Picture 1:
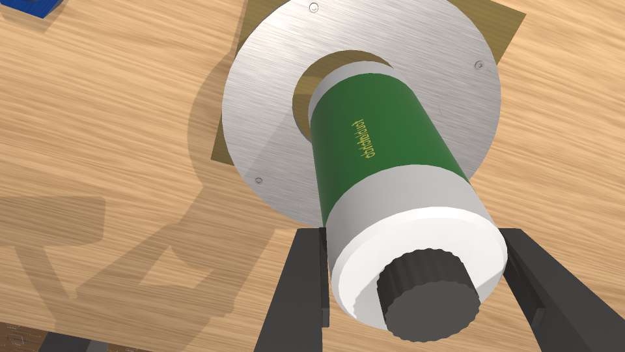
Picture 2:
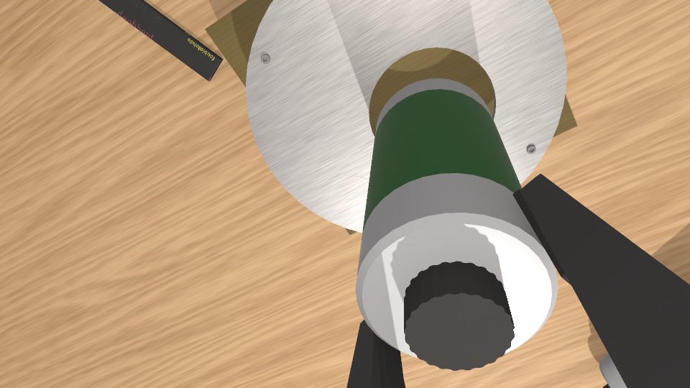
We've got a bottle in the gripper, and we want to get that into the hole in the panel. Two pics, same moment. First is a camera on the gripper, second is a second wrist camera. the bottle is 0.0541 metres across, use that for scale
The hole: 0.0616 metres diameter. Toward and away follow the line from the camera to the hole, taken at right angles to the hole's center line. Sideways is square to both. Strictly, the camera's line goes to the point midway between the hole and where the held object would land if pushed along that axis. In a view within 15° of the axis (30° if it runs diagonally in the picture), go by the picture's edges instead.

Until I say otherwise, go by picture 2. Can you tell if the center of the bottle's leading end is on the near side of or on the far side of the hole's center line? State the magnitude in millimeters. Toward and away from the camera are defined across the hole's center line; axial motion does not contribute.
5.4 mm to the far side

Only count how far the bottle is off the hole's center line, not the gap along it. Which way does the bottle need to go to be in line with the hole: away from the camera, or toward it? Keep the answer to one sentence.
It needs to go toward the camera.

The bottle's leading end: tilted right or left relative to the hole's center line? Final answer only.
Right

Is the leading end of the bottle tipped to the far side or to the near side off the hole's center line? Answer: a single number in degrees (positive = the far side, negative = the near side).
0

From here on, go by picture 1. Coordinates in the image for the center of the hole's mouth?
[348, 106]

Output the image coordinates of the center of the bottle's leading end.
[360, 110]

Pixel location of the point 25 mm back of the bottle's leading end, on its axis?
[369, 134]

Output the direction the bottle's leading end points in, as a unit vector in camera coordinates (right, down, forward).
[-0.07, -0.57, 0.81]

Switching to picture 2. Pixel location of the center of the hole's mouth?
[431, 111]

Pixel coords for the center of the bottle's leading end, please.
[433, 133]

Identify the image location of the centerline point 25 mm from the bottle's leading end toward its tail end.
[436, 156]

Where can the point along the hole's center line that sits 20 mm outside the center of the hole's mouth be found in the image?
[437, 126]

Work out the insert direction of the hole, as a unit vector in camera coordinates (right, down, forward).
[0.04, -0.48, 0.88]

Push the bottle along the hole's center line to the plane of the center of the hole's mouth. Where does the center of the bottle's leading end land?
[429, 123]

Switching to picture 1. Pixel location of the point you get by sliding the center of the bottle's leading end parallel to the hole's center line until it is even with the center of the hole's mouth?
[358, 100]

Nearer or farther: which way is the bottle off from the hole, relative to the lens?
Nearer

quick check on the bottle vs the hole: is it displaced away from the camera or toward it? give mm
toward the camera, 2.4 mm
